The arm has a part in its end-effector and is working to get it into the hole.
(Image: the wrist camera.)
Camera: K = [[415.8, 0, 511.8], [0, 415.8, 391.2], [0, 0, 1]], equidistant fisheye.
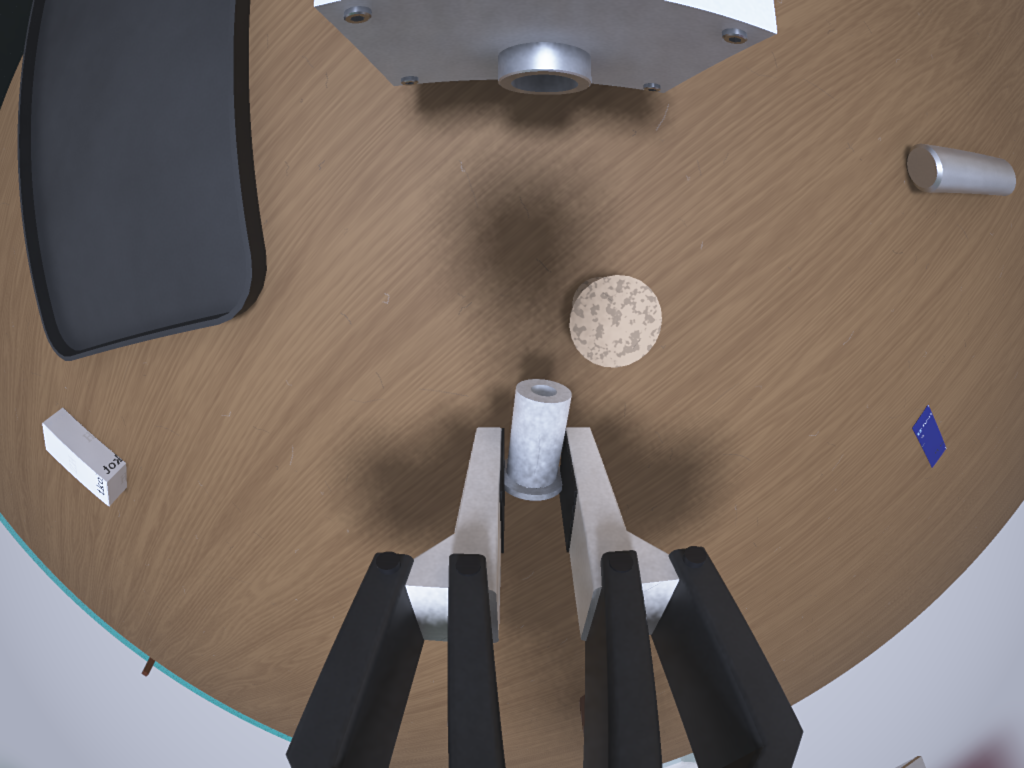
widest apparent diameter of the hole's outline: 67 px
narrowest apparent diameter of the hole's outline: 18 px
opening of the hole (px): [544, 84]
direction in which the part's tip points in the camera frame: [0.10, -0.90, -0.42]
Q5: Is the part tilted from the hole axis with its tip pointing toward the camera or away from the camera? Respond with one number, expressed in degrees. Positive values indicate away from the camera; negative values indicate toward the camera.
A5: 1
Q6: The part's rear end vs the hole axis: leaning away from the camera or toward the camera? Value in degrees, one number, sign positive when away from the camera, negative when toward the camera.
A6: -1
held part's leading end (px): [543, 390]
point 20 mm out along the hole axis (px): [544, 166]
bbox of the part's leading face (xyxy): [516, 379, 571, 403]
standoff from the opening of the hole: 75.6 mm
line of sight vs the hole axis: 73 deg
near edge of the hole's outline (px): [544, 74]
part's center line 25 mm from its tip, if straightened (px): [540, 468]
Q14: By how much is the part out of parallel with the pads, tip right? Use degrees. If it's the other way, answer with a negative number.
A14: 6
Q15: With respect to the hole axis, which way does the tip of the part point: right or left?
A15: right
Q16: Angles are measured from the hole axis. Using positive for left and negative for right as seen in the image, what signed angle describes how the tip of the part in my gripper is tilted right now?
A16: -6°
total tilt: 6 deg
